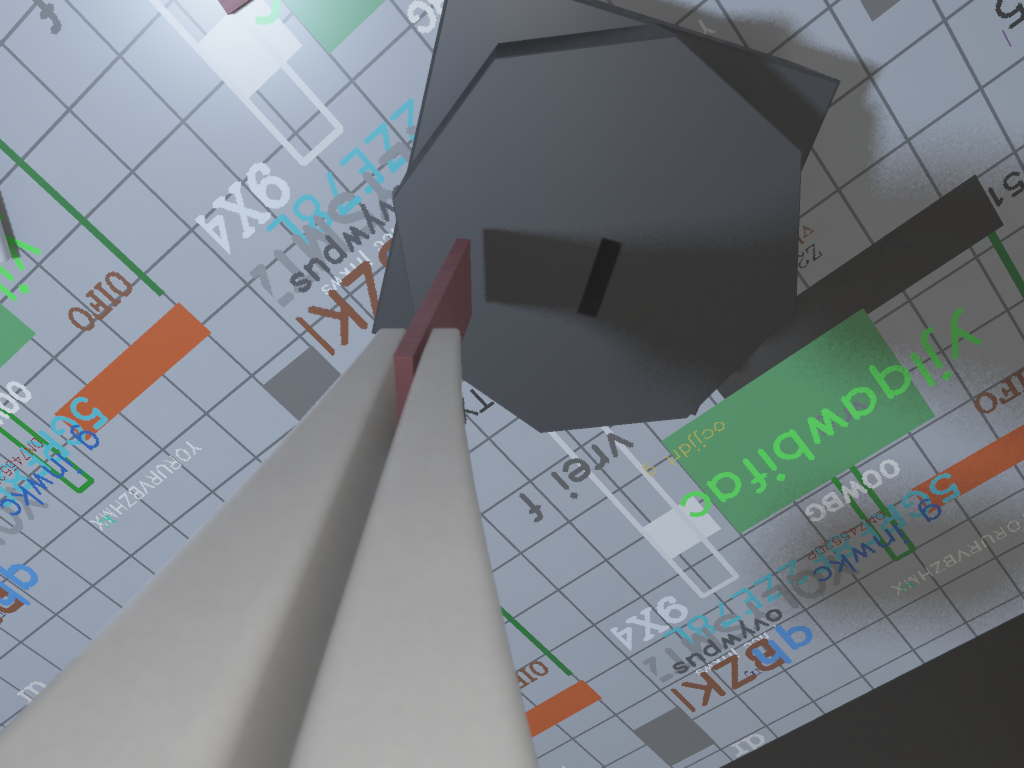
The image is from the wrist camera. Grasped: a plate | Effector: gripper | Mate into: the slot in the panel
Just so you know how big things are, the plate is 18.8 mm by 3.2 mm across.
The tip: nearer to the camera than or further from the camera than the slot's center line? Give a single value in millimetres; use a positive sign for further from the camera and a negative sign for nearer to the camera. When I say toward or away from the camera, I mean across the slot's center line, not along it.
-6.4
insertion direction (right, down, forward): [0.00, -0.46, 0.89]
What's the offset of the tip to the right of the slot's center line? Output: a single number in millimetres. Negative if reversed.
-33.2
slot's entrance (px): [599, 279]
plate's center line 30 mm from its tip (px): [445, 320]
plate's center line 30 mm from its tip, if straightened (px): [456, 326]
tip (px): [464, 277]
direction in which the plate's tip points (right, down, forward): [0.07, -0.42, 0.91]
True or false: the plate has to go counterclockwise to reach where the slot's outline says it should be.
False.
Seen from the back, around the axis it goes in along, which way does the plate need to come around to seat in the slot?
Clockwise
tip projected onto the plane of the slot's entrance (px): [467, 261]
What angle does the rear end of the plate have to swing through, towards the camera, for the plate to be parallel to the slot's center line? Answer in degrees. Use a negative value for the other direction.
-3
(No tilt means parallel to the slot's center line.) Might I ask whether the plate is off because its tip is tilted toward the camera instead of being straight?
No
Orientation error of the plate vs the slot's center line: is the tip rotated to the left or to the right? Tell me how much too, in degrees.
right, 4°
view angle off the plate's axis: 19°
